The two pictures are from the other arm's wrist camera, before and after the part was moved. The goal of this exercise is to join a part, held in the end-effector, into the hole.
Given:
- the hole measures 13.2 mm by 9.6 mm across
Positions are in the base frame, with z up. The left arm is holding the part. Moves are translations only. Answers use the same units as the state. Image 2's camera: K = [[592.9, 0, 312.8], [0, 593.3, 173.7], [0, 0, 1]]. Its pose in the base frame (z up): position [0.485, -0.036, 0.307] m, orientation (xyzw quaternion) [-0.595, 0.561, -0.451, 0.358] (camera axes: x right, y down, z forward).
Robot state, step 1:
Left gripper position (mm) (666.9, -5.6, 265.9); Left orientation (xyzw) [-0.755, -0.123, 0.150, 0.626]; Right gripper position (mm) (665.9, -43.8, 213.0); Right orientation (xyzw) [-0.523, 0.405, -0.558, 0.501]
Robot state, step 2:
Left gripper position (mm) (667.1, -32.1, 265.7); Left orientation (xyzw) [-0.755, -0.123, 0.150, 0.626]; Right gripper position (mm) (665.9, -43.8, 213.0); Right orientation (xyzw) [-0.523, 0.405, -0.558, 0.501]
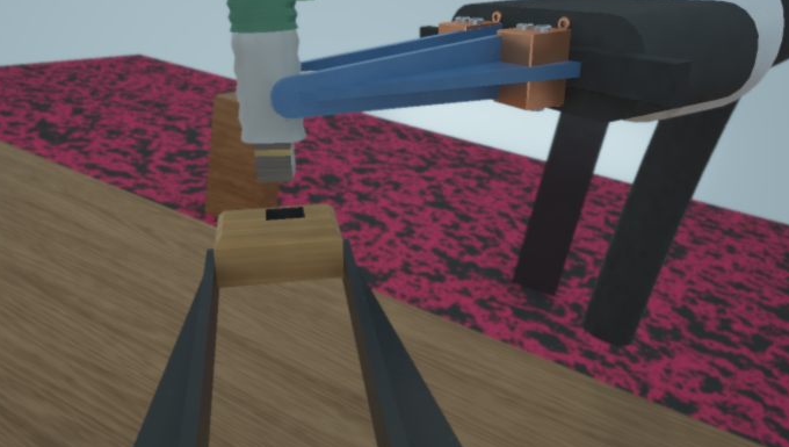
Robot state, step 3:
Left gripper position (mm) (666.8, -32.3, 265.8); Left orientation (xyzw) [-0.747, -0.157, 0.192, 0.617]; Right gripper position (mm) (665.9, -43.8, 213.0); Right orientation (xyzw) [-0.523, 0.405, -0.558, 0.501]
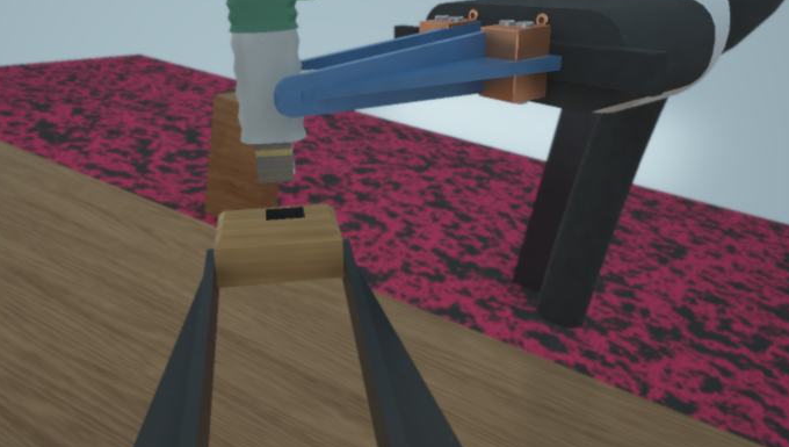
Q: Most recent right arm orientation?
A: [-0.523, 0.405, -0.558, 0.501]
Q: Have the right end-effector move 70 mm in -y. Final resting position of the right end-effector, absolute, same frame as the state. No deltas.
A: (665.9, -113.8, 213.0)
